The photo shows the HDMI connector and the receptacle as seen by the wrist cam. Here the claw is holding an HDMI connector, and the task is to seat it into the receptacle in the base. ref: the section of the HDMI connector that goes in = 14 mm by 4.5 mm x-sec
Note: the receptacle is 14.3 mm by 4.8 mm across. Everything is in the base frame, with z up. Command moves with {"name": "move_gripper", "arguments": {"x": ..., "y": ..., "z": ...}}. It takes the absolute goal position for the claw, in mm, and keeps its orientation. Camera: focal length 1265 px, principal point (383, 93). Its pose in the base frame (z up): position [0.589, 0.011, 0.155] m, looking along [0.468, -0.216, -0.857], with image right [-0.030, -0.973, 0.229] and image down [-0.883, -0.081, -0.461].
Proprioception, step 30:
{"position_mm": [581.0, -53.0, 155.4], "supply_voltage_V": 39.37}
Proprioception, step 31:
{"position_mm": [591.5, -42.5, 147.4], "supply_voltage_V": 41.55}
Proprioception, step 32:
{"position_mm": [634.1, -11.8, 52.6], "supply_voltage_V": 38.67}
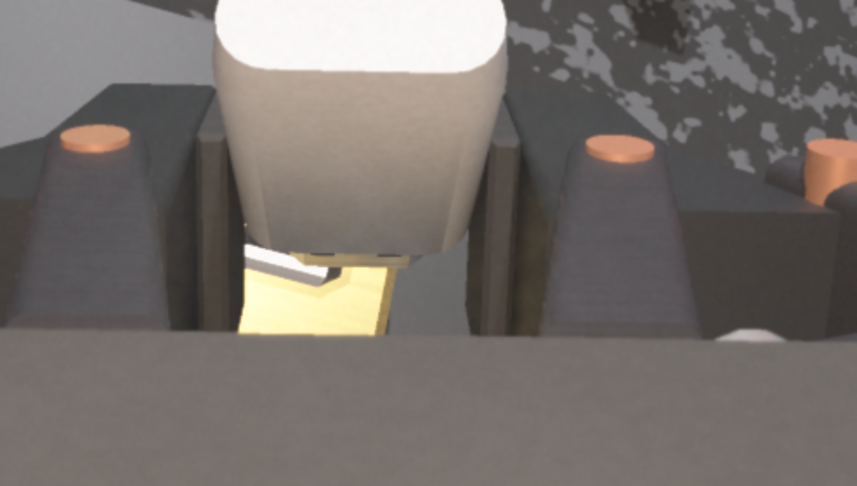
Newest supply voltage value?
38.67 V
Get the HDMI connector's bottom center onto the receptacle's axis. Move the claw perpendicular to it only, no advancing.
{"name": "move_gripper", "arguments": {"x": 639.4, "y": -7.1, "z": 52.6}}
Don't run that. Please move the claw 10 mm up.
{"name": "move_gripper", "arguments": {"x": 634.1, "y": -11.8, "z": 62.6}}
